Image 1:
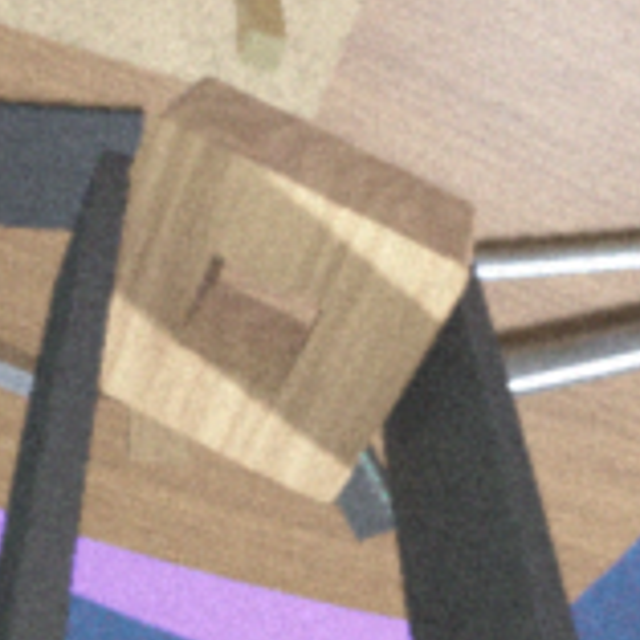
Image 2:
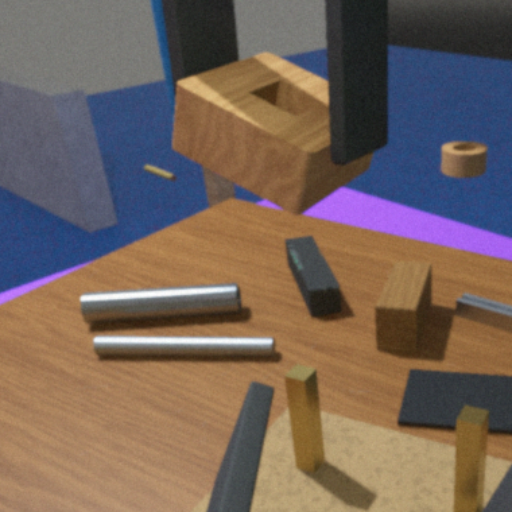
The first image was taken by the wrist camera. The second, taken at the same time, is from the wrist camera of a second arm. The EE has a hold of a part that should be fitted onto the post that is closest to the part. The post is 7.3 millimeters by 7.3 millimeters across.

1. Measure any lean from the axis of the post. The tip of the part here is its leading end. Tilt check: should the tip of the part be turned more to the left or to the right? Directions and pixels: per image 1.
left
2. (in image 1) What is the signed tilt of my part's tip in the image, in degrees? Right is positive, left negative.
17.0°
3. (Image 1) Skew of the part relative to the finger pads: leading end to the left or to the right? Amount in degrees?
19.7° right
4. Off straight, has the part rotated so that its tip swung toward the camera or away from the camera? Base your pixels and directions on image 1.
Away from the camera
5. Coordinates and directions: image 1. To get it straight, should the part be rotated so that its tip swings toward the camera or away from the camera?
Toward the camera
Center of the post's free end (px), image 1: x=262, y=52
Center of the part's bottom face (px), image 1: x=283, y=262
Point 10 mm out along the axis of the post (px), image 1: x=264, y=74
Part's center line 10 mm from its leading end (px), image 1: x=262, y=298
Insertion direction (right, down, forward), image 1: [-0.06, -0.44, 0.90]
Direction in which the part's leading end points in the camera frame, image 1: [0.25, -0.29, 0.92]
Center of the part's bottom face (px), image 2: x=276, y=158
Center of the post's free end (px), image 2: x=300, y=372
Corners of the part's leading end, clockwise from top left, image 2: x=168, y=148, x=258, y=109, x=371, y=168, x=297, y=218
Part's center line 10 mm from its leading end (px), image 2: x=282, y=123
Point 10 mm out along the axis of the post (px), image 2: x=297, y=345
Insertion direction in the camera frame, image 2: [0.03, 0.84, 0.54]
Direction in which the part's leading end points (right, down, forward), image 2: [-0.27, 0.72, 0.64]
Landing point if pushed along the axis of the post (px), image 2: x=300, y=372
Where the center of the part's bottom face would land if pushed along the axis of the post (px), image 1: x=262, y=52
